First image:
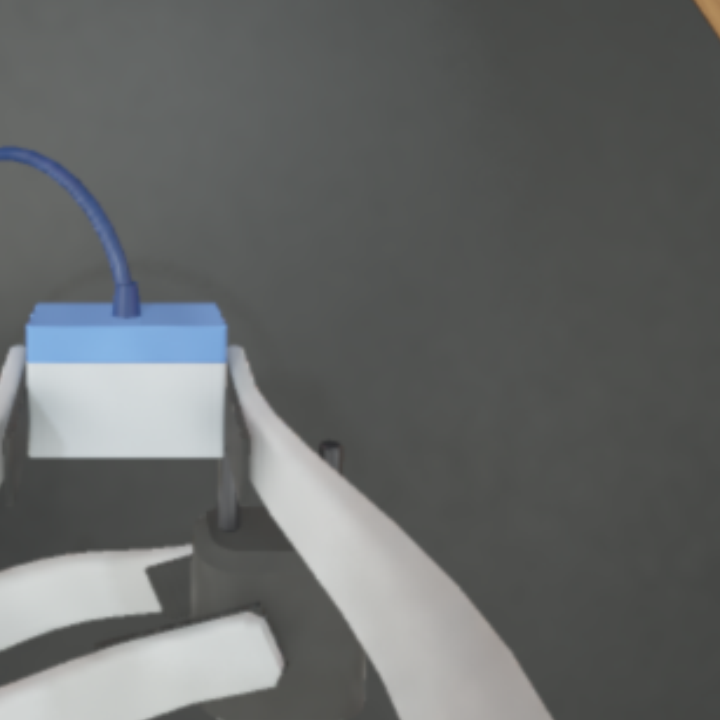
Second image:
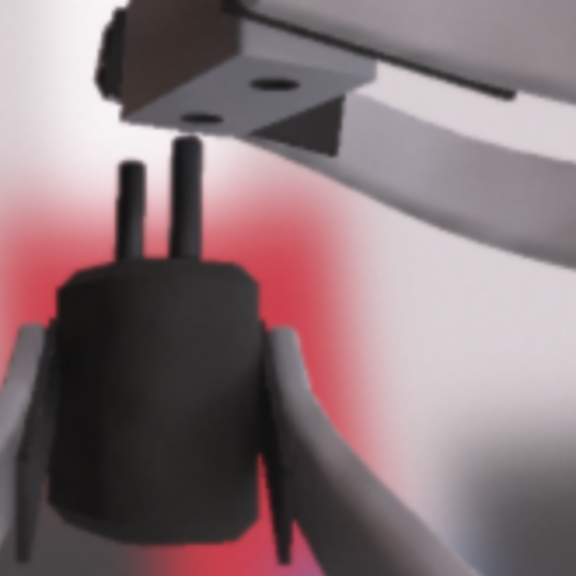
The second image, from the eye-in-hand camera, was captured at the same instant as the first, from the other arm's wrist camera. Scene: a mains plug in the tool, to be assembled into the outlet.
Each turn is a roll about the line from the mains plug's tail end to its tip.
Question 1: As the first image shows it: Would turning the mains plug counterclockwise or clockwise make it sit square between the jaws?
clockwise

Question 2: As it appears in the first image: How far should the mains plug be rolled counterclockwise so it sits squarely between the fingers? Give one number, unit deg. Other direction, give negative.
-24

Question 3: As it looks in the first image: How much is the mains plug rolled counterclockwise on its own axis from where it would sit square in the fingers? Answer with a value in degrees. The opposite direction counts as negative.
24

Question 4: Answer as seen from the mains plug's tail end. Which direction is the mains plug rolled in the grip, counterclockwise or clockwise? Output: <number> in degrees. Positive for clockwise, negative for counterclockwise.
24
